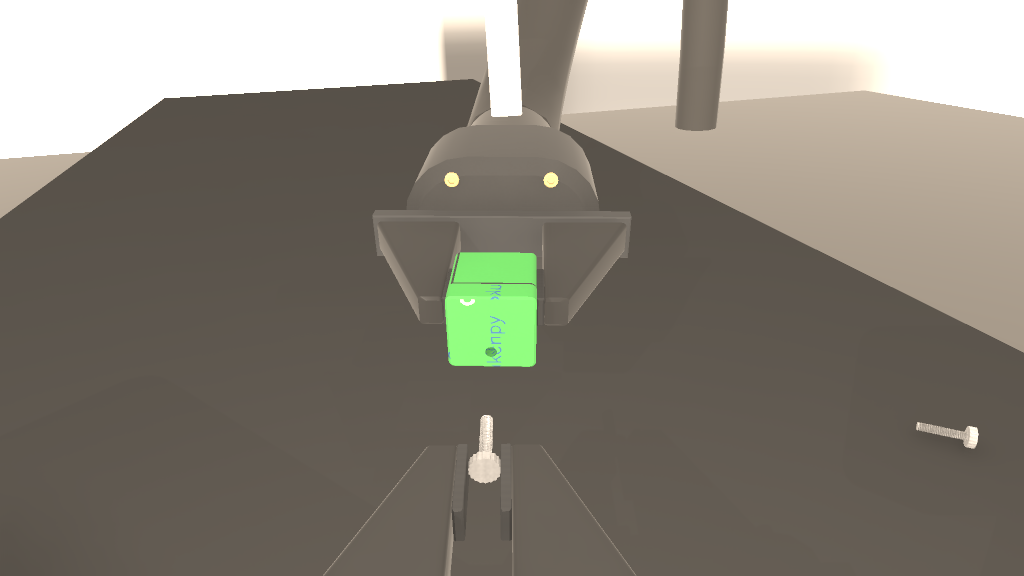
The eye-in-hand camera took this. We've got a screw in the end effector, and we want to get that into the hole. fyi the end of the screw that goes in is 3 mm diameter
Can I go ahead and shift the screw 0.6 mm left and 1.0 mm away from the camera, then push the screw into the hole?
Not yet. That move goes the wrong way. Tilt the screw's back end 2° left, pivoting on its leading end. Shift the screw 0.6 mm left and 1.0 mm toward the camera. Then push it straight in.
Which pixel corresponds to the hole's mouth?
[491, 352]
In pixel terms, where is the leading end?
[486, 419]
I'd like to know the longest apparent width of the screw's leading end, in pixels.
13
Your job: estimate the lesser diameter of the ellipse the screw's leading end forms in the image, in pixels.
10
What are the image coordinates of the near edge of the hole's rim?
[491, 347]
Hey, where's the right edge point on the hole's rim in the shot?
[496, 352]
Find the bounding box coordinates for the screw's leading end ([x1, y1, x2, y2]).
[480, 414, 493, 424]
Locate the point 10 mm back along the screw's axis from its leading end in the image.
[485, 448]
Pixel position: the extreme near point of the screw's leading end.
[487, 414]
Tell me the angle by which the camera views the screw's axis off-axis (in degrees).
40
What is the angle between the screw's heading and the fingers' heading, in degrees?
0
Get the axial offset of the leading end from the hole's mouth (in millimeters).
26.4
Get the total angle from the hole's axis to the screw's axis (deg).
2
